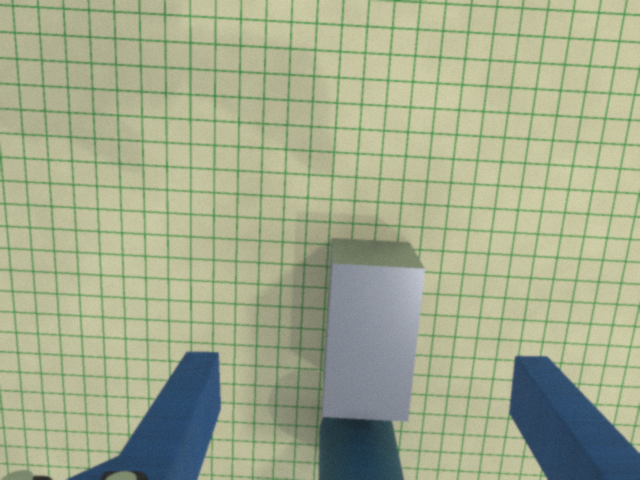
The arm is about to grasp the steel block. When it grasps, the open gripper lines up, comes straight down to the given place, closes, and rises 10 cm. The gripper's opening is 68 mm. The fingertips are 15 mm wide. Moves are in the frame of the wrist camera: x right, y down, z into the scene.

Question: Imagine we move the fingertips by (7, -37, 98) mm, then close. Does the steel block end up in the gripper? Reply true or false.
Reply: false

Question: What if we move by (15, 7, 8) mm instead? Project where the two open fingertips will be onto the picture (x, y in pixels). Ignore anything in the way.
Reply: (287, 401) and (562, 405)

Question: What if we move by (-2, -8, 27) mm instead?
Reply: (231, 329) and (473, 332)
